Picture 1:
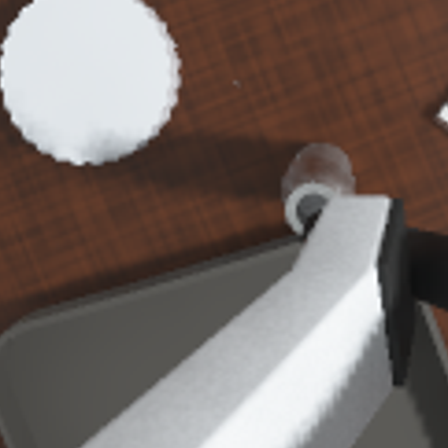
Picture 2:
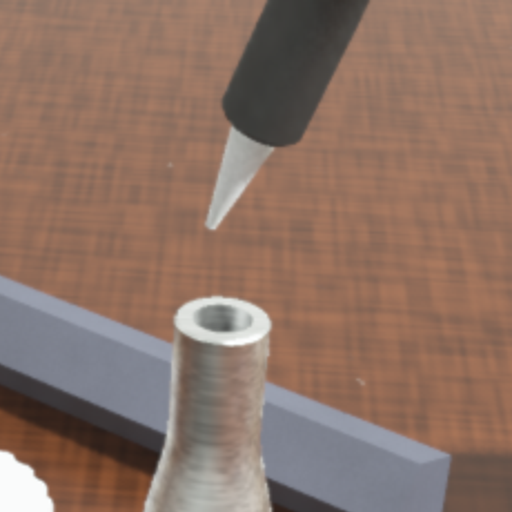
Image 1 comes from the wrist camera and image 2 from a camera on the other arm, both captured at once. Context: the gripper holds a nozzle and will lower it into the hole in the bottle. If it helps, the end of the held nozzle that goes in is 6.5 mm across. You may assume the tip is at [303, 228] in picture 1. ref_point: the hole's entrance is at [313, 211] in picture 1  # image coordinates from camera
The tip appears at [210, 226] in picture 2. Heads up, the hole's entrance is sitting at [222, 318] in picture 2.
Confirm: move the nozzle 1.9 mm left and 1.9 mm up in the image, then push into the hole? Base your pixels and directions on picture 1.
No. That move goes the wrong way. Tilt the nozzle's tail end 20 degrees left and 3 degrees down in the image, pivoting on its tip. Move the nozzle 1.9 mm right and 1.9 mm up in the image. Then push it straight in.
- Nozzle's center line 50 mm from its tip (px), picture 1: [395, 257]
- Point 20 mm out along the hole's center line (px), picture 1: [310, 224]
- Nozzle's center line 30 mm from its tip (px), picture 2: [308, 20]
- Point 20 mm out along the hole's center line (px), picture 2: [233, 177]
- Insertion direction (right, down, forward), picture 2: [-0.05, 0.79, 0.61]
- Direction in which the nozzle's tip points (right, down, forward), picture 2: [-0.38, 0.67, 0.64]
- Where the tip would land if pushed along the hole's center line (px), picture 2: [204, 320]
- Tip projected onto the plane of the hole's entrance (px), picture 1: [305, 219]
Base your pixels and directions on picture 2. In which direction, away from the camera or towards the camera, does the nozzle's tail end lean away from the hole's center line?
Towards
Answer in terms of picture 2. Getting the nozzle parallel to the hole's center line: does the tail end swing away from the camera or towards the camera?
Away
